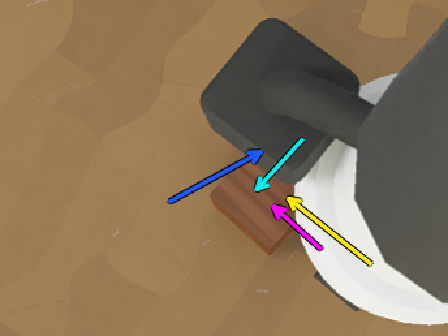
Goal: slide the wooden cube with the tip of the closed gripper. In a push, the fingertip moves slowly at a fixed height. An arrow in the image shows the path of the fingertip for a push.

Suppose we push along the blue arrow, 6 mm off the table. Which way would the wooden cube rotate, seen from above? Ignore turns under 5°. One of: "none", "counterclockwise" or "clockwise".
clockwise

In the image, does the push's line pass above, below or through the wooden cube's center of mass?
Above it

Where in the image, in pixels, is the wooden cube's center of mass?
(266, 197)

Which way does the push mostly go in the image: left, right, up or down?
right
